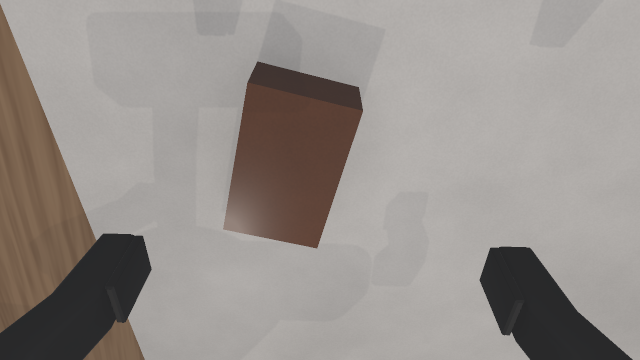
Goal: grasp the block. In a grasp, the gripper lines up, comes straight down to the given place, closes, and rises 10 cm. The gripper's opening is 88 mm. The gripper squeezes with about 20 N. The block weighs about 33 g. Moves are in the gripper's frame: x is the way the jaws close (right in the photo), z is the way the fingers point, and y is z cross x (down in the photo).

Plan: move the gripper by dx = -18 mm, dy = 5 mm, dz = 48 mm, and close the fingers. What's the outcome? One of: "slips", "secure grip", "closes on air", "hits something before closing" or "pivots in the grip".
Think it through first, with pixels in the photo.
Open fingertips: [149, 170] and [391, 178]
Their height above the table: 4 mm
Way in: clear.
The fingers overlap it by 16 mm from their tips.
Width at the pads: 37 mm
Once gripped, the pads press on it about 15° from head-on.
Weight: about 33 g
Center of mass: [289, 160], 10 mm horizontally from the middle of where it's gripped
The pads can hold that.
Answer: secure grip

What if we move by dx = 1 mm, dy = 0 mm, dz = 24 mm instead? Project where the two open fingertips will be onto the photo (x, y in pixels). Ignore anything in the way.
[178, 199] and [461, 209]

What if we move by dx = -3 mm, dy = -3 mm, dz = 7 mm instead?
[145, 227] and [467, 237]

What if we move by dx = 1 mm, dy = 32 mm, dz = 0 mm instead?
[173, 331] and [462, 341]
